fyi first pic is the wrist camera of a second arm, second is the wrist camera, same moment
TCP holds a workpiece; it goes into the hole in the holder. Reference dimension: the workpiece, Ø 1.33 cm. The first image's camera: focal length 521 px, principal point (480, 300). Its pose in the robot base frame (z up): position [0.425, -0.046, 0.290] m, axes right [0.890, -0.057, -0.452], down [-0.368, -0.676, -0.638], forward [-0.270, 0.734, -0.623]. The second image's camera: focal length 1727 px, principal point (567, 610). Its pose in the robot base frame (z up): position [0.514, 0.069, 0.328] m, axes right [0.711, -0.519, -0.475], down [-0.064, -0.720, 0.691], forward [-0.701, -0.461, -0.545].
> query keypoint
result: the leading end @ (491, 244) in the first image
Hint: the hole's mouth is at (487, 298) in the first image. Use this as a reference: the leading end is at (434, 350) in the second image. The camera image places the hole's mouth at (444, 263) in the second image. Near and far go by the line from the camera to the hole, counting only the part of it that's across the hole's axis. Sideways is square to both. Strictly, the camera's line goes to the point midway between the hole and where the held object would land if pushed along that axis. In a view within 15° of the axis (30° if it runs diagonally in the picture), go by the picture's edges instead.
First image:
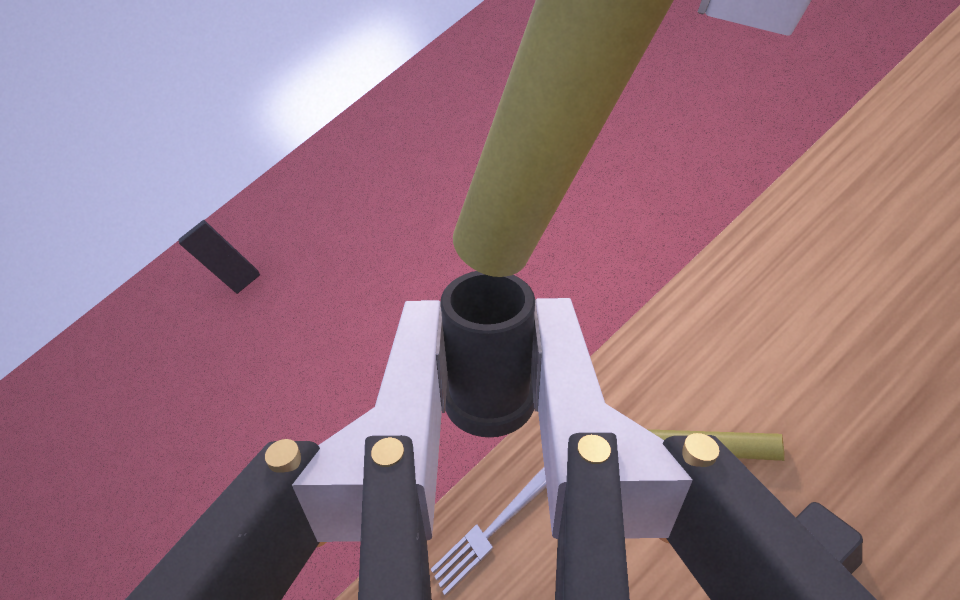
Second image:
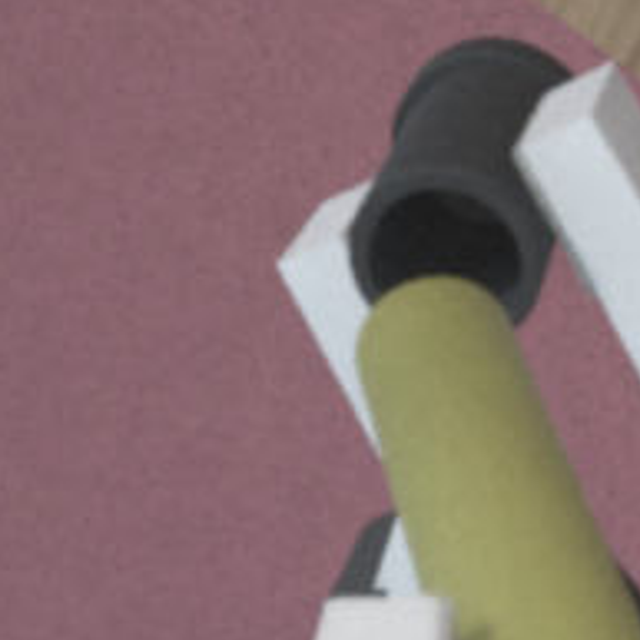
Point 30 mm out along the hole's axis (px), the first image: (485, 147)
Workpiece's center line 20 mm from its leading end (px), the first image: (533, 151)
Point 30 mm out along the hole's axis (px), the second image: (371, 433)
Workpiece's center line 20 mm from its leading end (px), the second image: (482, 483)
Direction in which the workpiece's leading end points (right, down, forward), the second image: [-0.24, -0.61, 0.76]
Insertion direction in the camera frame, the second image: [0.13, -0.59, 0.80]
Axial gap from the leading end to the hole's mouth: 13.7 mm
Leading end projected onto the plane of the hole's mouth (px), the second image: (463, 278)
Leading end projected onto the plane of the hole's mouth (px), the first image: (492, 305)
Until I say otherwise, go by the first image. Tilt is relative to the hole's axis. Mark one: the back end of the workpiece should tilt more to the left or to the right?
left
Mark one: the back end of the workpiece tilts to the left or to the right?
right
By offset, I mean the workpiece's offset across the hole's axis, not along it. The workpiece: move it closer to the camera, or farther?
Farther
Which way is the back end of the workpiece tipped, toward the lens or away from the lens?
Toward the lens
